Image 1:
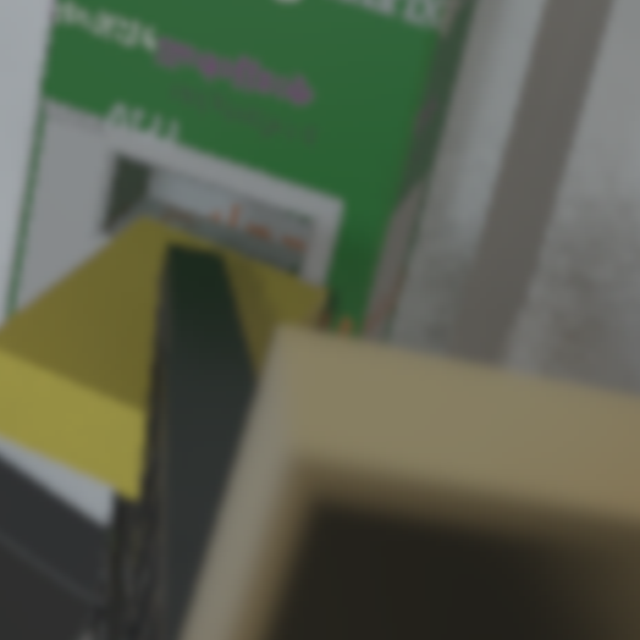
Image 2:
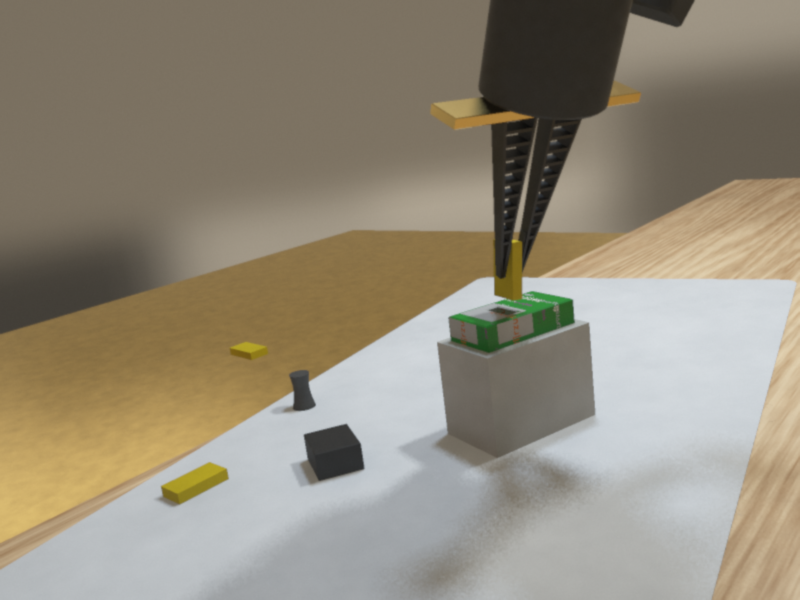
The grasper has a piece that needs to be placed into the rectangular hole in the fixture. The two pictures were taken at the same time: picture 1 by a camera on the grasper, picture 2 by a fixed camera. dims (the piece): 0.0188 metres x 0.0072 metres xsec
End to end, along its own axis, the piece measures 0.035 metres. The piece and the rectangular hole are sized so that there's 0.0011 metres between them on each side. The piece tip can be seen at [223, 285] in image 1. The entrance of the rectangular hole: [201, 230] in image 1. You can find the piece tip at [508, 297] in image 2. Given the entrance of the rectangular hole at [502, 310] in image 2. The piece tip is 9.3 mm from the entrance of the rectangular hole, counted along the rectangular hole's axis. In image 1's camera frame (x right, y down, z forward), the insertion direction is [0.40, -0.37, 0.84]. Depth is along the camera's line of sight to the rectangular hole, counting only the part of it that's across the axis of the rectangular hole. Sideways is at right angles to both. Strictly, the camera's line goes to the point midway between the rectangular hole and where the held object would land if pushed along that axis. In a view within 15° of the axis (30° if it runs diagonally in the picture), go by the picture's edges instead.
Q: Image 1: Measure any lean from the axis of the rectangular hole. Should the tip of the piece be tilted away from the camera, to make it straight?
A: No
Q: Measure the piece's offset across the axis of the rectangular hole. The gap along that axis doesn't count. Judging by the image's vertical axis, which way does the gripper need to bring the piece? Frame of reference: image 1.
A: Up
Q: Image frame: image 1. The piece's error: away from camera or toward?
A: Toward the camera.
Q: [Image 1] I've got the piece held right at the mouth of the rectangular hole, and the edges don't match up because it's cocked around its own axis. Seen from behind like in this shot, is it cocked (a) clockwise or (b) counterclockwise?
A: a
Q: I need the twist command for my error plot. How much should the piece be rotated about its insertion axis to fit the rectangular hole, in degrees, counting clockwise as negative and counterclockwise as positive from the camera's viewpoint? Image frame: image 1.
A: 3°
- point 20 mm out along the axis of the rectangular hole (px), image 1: [117, 310]
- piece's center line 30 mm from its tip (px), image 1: [99, 403]
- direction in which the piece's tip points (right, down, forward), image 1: [0.37, -0.30, 0.88]
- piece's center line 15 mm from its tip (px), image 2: [507, 273]
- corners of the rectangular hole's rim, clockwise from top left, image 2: [486, 309], [497, 306], [519, 311], [507, 314]
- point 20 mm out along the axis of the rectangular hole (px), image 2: [499, 279]
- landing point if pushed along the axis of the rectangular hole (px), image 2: [509, 311]
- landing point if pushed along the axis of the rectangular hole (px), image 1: [258, 249]
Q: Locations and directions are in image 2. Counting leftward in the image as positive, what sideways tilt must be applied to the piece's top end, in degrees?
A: 4°
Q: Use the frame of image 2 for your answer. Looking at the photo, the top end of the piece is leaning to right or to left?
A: right
